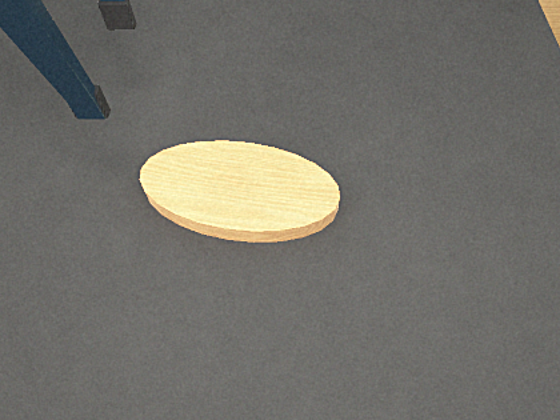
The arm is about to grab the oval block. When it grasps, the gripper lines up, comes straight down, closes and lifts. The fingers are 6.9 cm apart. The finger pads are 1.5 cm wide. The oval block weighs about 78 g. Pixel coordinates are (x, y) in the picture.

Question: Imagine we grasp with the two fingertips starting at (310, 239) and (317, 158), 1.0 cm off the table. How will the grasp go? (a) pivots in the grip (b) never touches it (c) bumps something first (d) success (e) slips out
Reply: d
